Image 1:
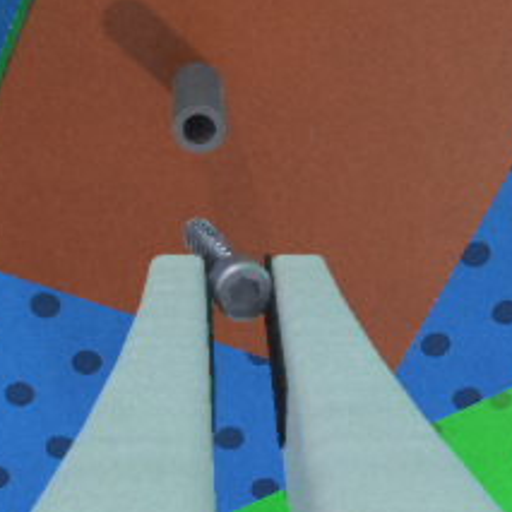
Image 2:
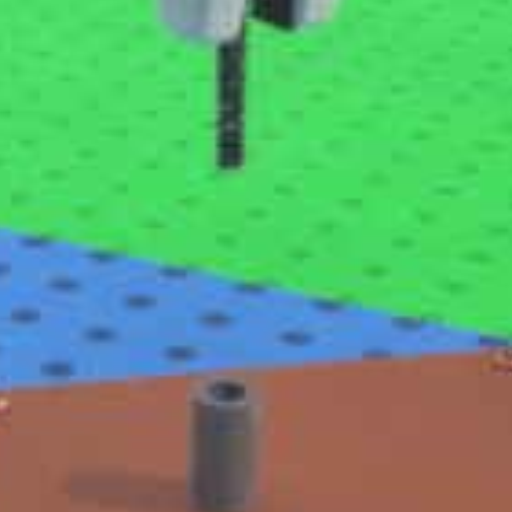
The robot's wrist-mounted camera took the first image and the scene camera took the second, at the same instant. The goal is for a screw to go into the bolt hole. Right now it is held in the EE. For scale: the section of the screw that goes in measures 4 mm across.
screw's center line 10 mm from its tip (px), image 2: (231, 78)
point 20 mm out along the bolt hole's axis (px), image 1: (201, 201)
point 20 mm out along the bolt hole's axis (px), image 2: (232, 230)

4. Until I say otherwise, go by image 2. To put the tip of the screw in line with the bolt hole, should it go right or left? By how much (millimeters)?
right, 0.5 mm

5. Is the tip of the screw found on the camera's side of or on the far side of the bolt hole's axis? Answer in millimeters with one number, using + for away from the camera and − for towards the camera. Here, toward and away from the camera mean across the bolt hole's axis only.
-0.4
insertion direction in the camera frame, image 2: [0.00, 0.93, 0.37]
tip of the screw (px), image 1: (197, 233)
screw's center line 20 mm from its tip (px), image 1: (236, 283)
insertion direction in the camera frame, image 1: [-0.04, -0.35, 0.93]
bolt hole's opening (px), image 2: (225, 391)
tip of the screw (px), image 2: (230, 170)
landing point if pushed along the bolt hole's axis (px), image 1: (194, 129)

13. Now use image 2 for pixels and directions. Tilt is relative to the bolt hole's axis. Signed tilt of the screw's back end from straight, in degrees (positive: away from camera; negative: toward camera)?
+21°

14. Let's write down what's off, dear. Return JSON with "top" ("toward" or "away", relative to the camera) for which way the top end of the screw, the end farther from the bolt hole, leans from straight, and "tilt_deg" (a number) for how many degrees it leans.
{"top": "away", "tilt_deg": 21}

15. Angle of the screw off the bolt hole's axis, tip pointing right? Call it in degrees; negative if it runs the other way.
2

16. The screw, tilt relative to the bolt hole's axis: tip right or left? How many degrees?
right, 2°
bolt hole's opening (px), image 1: (199, 129)
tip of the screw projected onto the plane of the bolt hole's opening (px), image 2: (221, 392)

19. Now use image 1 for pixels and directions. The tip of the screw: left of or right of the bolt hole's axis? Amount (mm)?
left, 0.6 mm

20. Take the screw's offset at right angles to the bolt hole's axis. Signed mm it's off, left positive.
0.6 mm
